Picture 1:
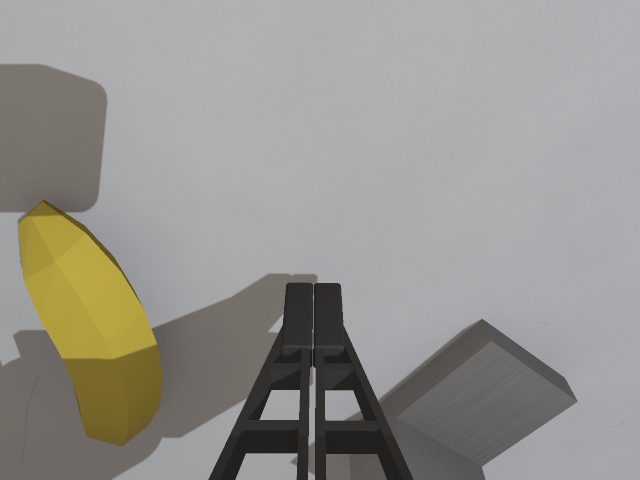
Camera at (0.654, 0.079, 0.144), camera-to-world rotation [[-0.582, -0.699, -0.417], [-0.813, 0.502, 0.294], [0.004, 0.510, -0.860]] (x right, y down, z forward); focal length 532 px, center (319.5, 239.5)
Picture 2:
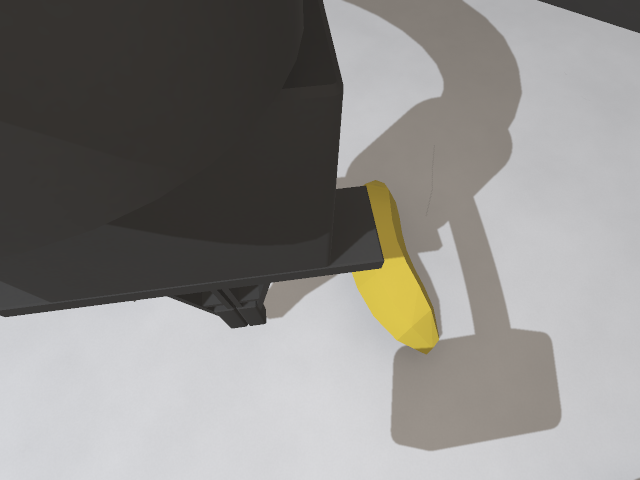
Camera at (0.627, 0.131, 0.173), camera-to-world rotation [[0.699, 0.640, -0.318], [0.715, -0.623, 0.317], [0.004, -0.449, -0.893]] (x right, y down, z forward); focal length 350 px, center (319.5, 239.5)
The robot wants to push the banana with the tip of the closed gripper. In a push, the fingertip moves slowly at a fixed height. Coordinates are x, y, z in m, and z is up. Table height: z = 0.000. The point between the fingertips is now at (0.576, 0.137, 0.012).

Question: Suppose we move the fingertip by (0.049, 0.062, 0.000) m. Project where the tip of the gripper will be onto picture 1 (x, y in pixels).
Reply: (50, 282)

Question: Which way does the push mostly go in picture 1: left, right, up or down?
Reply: left

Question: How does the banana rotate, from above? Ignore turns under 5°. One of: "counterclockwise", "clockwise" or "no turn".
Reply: counterclockwise
